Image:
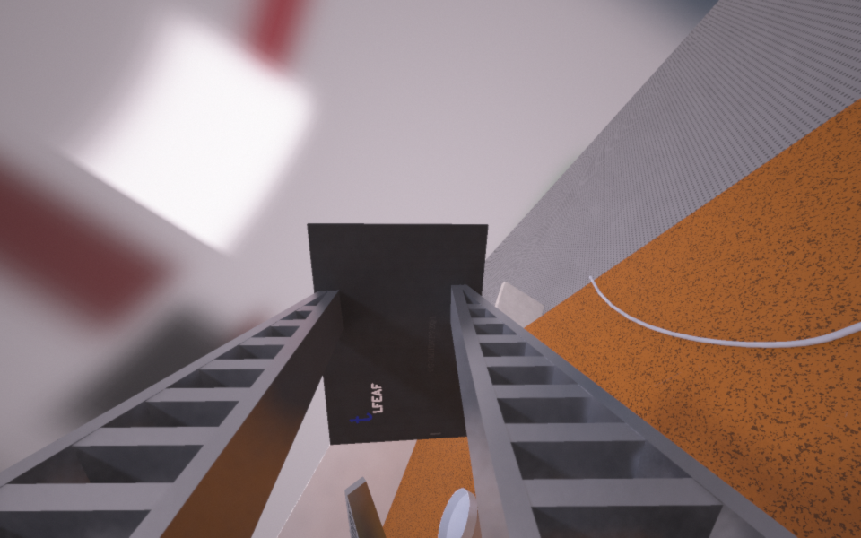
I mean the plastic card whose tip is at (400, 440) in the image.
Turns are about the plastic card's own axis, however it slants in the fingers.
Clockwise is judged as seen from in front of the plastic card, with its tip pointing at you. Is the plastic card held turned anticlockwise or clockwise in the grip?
Clockwise

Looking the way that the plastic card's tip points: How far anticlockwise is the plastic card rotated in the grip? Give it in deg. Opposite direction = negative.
5.4

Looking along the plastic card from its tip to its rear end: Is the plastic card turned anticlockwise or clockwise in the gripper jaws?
Clockwise
